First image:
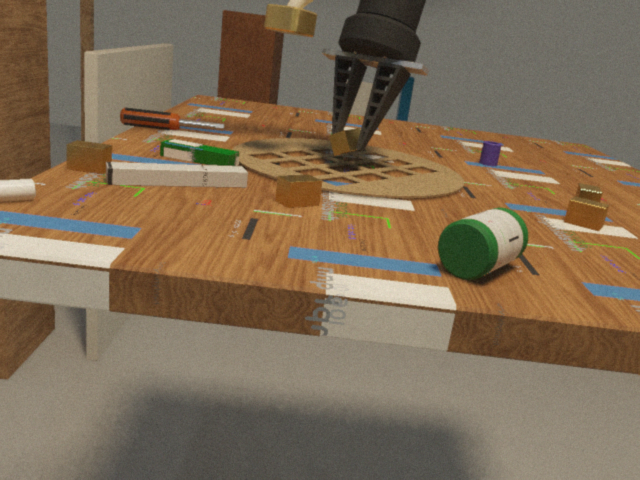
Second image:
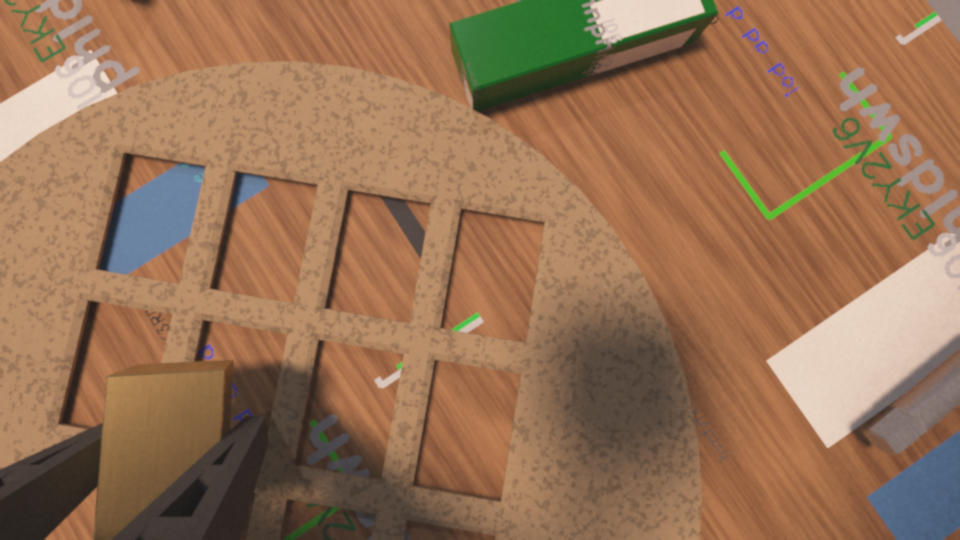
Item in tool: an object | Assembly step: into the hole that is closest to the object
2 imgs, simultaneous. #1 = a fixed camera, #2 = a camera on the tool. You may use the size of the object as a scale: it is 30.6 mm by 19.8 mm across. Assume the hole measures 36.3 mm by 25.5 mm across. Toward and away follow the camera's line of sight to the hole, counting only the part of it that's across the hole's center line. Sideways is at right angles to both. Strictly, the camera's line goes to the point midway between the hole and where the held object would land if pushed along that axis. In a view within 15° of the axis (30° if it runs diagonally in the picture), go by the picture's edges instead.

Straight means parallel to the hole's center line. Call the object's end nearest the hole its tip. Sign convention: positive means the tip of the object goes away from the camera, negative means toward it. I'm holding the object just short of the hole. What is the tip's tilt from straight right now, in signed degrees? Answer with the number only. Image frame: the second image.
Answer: 25
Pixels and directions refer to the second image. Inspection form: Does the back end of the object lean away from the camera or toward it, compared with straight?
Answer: The back end leans 25° toward the camera.
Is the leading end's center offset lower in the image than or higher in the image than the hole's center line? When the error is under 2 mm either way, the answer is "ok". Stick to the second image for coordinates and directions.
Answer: lower
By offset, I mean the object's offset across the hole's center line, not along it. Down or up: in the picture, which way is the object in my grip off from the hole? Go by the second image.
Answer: down
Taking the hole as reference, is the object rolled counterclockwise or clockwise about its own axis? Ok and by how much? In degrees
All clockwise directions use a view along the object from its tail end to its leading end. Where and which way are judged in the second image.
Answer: counterclockwise, 10°
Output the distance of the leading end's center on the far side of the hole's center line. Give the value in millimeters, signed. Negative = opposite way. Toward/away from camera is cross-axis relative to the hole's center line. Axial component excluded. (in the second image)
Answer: +3.1
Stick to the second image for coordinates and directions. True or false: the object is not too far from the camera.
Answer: False
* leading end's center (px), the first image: [349, 151]
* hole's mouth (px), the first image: [344, 167]
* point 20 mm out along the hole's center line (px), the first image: [346, 148]
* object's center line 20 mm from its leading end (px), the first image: [345, 132]
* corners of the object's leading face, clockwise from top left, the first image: [334, 155], [350, 151], [365, 147], [349, 152]
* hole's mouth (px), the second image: [229, 389]
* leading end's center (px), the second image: [184, 424]
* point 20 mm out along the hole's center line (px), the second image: [180, 407]
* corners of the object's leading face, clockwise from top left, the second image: [138, 364], [233, 359], [227, 482], [128, 498]
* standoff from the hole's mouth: 16.4 mm
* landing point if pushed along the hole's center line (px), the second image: [224, 408]
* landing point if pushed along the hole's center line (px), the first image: [347, 167]
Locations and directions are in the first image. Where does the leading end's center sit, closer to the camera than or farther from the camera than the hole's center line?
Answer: farther
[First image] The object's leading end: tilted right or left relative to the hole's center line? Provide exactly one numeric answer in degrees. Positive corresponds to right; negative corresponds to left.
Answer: +23
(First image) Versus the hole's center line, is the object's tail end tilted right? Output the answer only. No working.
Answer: no
